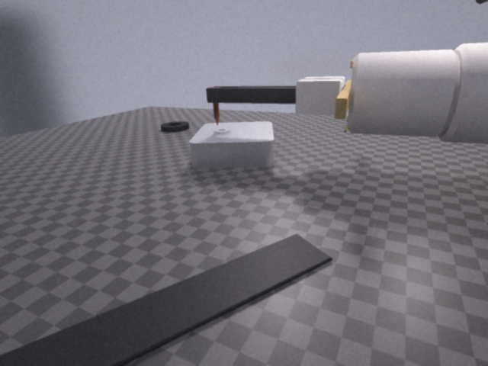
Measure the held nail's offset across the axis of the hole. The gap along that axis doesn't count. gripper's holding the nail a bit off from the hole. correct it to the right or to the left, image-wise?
to the right
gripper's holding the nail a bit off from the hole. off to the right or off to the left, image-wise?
to the left
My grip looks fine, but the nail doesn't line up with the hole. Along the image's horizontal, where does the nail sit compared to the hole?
To the left of it.
